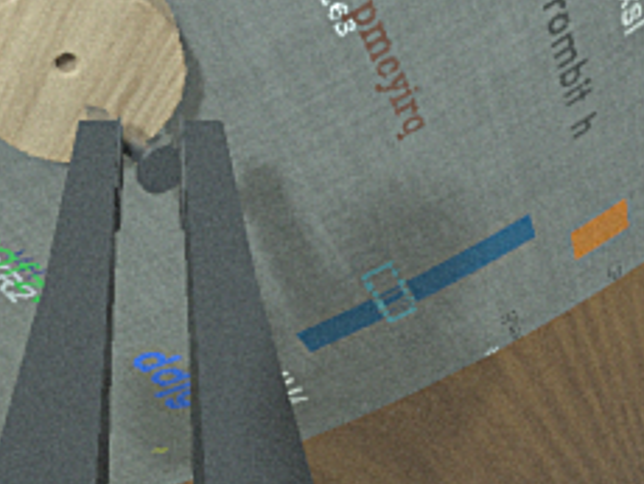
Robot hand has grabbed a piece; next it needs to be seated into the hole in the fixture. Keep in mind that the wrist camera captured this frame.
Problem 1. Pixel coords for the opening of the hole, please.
[66, 65]
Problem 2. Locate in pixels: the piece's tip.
[85, 106]
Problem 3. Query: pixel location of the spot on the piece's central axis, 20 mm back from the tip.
[130, 144]
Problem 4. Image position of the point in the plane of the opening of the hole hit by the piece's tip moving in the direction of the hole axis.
[83, 72]
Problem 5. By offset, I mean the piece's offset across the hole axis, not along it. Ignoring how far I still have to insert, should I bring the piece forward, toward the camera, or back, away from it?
I should bring it forward.
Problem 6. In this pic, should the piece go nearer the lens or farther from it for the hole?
Nearer
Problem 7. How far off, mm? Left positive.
-3.6 mm
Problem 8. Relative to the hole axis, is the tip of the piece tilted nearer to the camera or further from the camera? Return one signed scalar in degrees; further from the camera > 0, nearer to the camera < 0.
14
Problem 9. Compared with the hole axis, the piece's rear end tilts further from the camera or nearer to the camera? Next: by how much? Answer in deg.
Nearer, 14 degrees
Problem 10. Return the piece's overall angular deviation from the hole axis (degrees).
26 degrees
